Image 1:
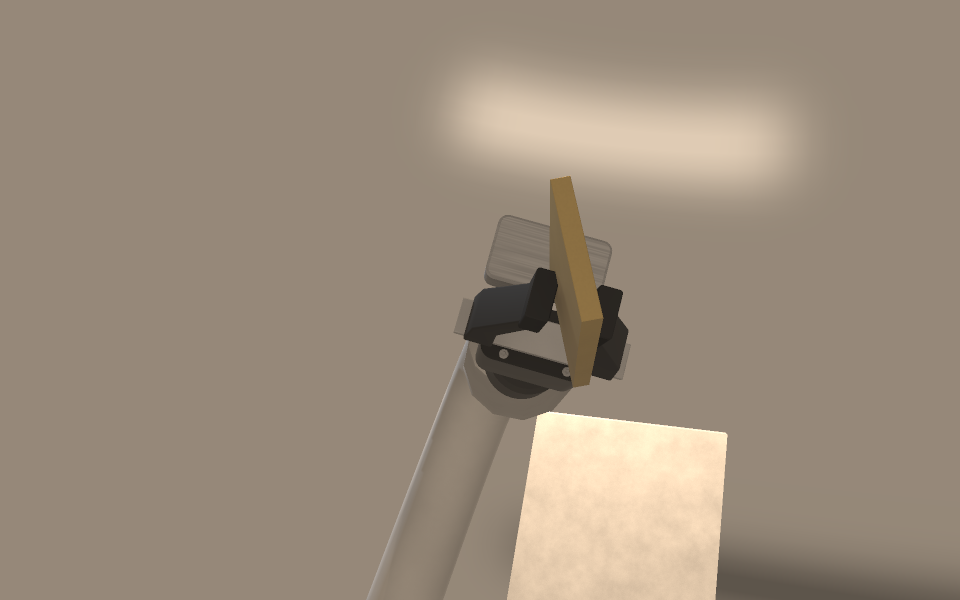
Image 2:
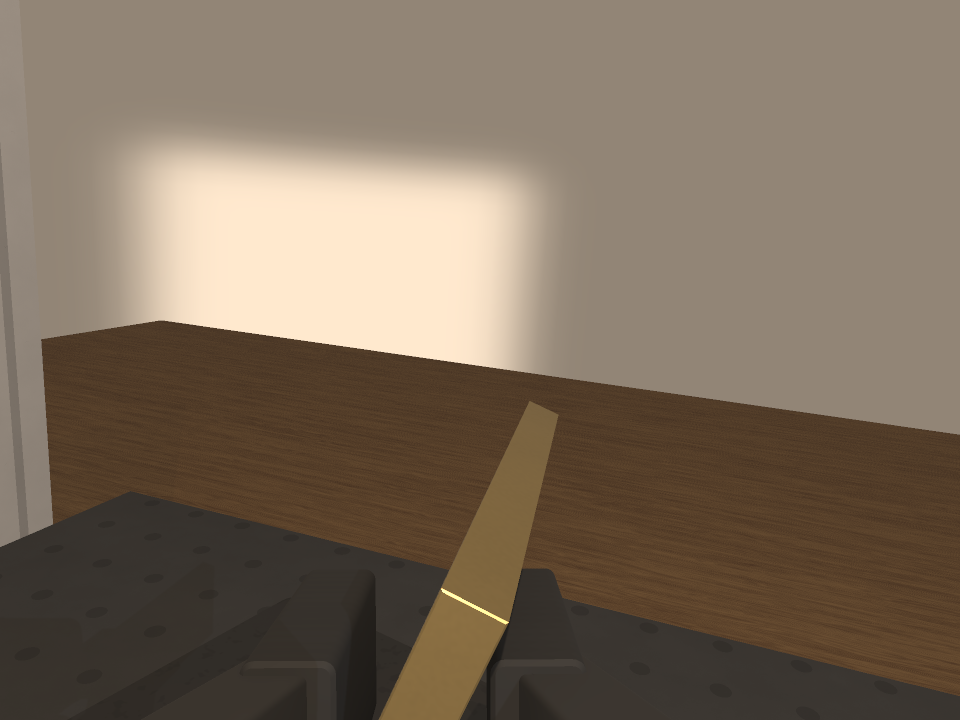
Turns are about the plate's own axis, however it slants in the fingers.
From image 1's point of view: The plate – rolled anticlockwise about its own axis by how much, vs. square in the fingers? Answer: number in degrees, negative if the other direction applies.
24
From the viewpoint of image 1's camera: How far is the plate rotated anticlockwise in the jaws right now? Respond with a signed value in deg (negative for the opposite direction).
24
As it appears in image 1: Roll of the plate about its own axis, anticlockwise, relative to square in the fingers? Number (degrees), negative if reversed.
24
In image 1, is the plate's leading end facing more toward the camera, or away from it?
toward
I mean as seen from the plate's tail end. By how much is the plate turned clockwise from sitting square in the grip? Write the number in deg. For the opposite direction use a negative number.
24
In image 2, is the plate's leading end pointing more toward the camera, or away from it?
away
